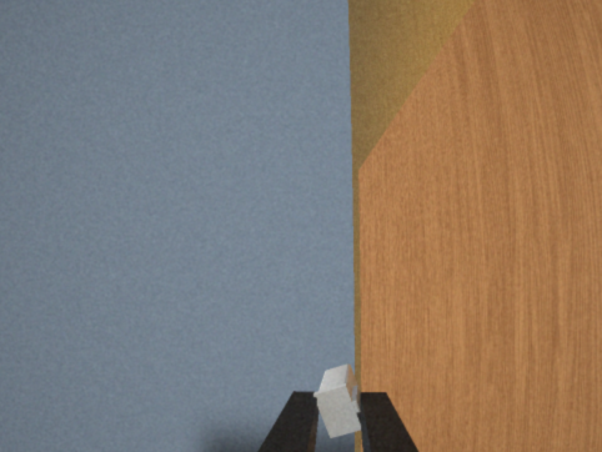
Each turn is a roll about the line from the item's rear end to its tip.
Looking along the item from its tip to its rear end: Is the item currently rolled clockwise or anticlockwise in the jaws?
Clockwise
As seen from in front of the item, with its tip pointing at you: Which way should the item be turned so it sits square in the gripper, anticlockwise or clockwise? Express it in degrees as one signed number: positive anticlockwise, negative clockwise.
20
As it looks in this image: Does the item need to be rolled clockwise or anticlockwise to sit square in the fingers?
Clockwise
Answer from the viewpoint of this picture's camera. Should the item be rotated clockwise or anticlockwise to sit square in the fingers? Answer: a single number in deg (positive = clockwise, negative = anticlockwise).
20
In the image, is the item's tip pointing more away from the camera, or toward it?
Away
